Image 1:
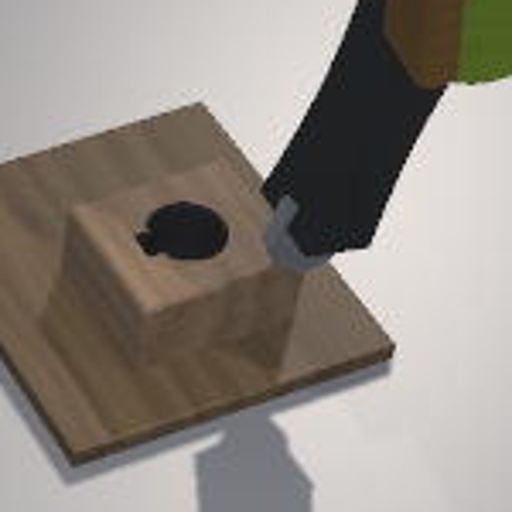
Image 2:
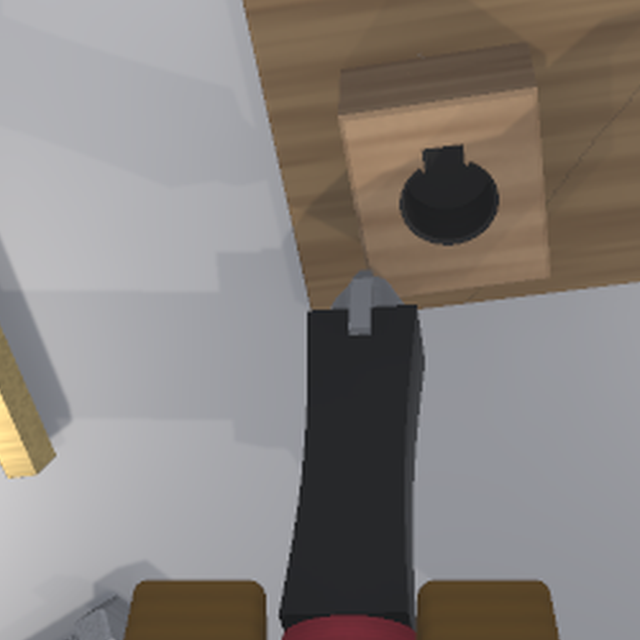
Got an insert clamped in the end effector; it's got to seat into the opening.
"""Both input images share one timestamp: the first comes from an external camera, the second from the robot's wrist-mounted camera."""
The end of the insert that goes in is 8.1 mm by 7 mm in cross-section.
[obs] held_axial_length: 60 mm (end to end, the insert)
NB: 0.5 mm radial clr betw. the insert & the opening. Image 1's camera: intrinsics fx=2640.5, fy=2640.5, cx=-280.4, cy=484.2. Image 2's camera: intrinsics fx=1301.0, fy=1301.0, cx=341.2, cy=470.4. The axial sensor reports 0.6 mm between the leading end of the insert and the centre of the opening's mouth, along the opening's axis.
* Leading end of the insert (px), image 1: [293, 258]
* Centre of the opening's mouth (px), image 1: [187, 231]
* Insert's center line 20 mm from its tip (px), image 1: [368, 112]
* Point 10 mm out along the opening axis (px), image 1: [199, 160]
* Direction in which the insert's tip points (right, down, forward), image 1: [-0.20, 0.64, 0.75]
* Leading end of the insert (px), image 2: [370, 291]
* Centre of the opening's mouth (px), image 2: [449, 202]
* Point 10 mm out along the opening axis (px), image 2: [454, 266]
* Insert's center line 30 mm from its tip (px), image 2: [354, 570]
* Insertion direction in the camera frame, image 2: [0.02, -0.67, 0.74]
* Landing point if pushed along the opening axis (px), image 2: [370, 287]
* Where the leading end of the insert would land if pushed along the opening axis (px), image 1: [293, 262]

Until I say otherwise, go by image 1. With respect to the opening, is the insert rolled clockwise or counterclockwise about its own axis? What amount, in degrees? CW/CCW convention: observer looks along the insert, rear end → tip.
Clockwise, 2°

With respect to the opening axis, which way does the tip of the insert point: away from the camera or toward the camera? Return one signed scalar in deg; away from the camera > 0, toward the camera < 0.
-4

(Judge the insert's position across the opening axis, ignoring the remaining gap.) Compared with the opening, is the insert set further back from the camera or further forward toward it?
Further forward

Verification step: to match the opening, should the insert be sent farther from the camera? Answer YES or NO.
YES
